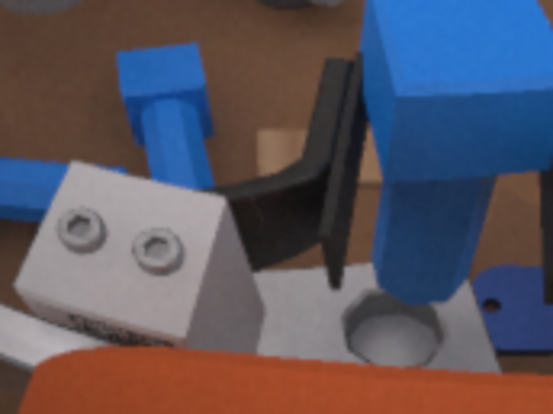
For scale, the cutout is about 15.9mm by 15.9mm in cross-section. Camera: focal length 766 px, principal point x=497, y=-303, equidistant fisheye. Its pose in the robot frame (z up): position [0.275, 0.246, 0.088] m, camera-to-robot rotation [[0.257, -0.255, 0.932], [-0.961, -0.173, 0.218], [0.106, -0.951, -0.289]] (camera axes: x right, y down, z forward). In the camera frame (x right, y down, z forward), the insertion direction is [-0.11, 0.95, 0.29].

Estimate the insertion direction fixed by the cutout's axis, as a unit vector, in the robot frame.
[0.00, 0.00, -1.00]
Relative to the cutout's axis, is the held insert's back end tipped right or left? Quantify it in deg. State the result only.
4° right
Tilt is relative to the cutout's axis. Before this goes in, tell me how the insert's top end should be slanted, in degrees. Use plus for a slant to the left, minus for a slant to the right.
+4°
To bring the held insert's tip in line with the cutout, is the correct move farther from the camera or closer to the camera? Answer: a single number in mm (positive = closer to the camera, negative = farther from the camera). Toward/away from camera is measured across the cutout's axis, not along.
0.8
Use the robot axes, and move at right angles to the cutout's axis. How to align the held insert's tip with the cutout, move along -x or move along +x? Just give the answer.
-x
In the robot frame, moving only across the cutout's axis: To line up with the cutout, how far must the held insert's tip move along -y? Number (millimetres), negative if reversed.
-2.9
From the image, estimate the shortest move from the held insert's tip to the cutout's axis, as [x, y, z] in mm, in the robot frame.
[-1.7, 2.9, 0.0]
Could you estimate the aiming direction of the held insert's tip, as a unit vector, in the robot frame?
[-0.10, 0.05, -0.99]
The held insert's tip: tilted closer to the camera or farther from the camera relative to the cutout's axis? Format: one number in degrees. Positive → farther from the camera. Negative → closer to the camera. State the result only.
-5
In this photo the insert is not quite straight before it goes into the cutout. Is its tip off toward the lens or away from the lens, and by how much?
Toward the lens, 5°
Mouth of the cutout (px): x=394, y=326
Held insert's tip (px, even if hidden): x=418, y=272
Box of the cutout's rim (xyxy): [346, 288, 443, 366]
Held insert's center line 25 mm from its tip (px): x=440, y=173
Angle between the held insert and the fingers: 98°
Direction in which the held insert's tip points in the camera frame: [-0.18, 0.96, 0.21]
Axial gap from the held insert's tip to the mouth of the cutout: 20.3 mm
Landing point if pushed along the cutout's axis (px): x=414, y=324
